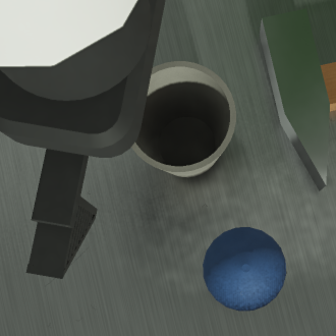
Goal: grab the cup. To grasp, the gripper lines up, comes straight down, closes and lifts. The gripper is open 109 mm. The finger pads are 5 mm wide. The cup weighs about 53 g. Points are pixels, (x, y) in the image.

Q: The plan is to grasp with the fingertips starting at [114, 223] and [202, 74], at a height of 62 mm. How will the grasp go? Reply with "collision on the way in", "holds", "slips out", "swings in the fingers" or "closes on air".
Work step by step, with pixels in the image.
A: Way in: clear.
The fingers overlap it by 28 mm from their tips.
Width at the pads: 66 mm
Once gripped, the pads press on it about 10° from head-on.
Weight: about 53 g
Center of mass: [183, 132], 7 mm horizontally from the middle of where it's gripped
The pads can hold that.
Answer: holds
